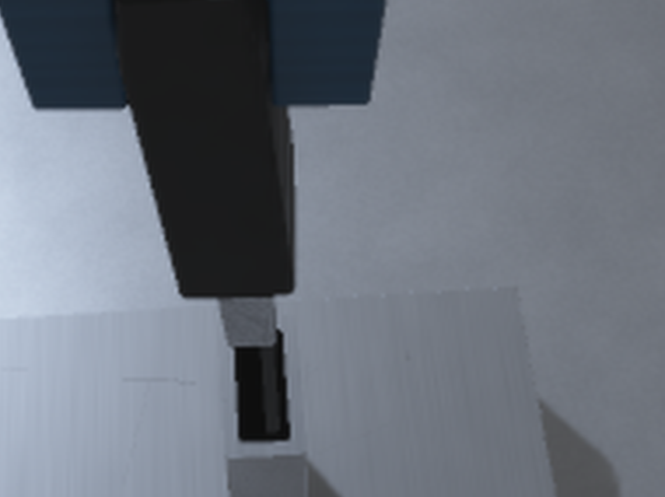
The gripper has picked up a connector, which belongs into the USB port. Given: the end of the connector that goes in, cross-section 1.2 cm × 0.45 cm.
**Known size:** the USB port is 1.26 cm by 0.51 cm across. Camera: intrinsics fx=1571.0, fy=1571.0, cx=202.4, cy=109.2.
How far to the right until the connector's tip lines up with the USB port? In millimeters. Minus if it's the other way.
0.3
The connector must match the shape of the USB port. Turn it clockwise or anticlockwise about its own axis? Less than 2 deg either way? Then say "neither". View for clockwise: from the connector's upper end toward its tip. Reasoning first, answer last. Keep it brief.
Across its tip, its midline runs from [228, 292] to [275, 290]
Matched to the USB port, that would run from [228, 294] to [275, 289]
So it's rolled about 4° clockwise
Answer: Anticlockwise
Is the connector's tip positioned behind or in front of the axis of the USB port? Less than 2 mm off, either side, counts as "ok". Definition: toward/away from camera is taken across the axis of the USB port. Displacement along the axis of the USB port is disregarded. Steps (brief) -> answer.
Tip at [252, 291], USB port at [261, 384]
Gap along the axis ≈ 12.6 mm
Pushed straight in, it lands at [256, 356]
Its miss has a component of 28.2 px away from the viewer
Scale that way ≈ 8.83 px/mm
Offset = 28.2 / 8.83 = 3.2 mm
Answer: Behind
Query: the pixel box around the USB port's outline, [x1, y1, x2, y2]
[232, 328, 291, 444]
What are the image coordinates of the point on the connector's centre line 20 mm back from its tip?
[228, 172]
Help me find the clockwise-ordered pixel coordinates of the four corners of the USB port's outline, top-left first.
[232, 331], [282, 328], [291, 440], [238, 444]
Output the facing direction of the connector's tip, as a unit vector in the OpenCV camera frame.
[0.12, 0.60, 0.79]
